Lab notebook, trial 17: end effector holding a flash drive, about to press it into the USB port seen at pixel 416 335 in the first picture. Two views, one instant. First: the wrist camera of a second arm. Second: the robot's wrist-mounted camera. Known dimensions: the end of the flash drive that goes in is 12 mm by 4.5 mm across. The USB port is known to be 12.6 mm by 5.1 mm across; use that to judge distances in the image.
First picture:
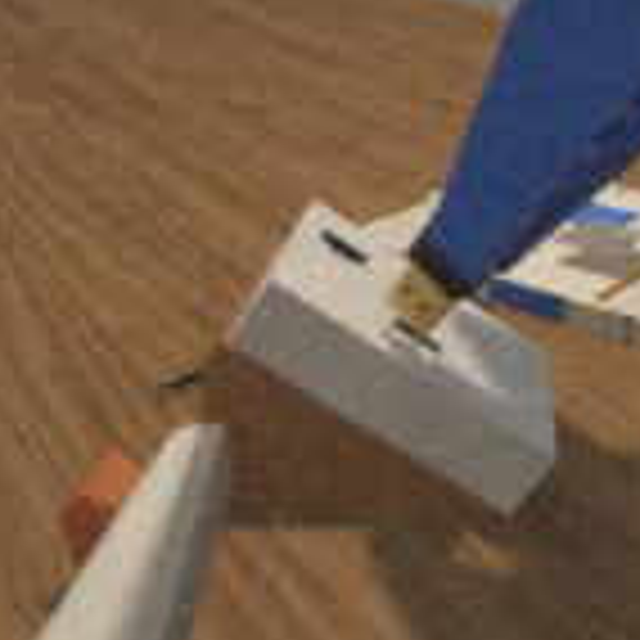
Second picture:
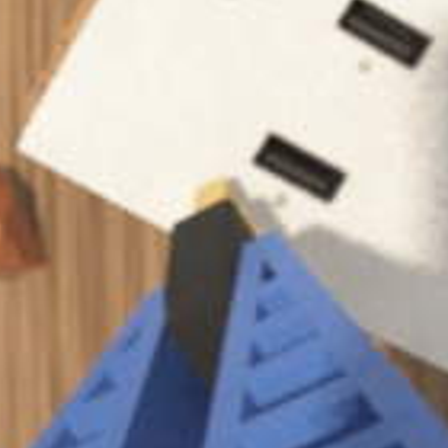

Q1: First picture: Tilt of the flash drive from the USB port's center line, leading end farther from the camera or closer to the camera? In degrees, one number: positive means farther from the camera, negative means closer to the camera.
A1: 5
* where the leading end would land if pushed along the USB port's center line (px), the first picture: [391, 337]
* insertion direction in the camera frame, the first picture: [-0.57, 0.75, 0.33]
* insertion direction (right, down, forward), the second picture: [-0.05, -0.16, 0.99]
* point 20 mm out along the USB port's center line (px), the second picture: [314, 222]
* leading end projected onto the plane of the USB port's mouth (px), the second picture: [230, 200]
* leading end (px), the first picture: [406, 316]
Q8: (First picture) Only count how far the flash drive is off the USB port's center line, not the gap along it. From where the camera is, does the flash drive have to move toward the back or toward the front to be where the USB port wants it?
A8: back
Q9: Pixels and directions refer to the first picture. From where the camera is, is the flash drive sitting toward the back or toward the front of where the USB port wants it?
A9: front
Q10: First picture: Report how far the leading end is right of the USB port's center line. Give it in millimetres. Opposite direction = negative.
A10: -4.3
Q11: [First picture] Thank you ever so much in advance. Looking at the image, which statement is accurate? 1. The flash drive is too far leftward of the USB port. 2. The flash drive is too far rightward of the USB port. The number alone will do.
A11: 1
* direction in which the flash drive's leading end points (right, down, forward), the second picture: [-0.01, -0.23, 0.97]
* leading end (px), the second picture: [231, 217]
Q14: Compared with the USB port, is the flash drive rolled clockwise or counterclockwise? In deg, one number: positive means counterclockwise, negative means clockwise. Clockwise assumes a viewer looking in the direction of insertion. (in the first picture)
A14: -30
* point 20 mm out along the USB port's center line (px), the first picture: [466, 268]
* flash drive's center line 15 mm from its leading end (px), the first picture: [445, 266]
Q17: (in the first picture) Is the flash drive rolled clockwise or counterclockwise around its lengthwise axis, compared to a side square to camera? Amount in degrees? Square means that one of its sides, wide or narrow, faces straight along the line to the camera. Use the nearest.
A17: Can't tell exactly from this view: somewhere between 34° clockwise and 4° counterclockwise. A closer look or another angle would help.
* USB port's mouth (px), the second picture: [300, 168]
